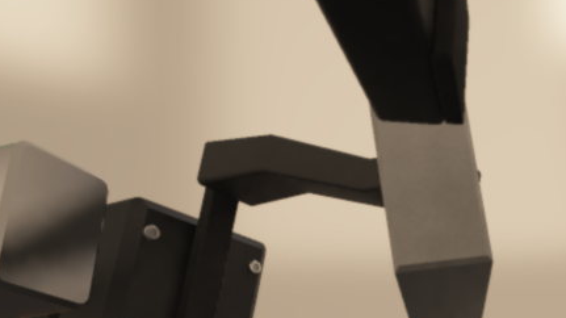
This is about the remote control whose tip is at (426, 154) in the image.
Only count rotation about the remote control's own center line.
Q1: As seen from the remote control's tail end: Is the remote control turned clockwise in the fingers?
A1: Yes

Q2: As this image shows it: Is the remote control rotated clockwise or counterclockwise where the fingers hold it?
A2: Counterclockwise

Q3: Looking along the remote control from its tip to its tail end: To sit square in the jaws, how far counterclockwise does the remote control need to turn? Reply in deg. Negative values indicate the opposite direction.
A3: -16

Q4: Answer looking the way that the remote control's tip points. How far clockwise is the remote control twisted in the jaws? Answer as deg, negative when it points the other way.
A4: +16
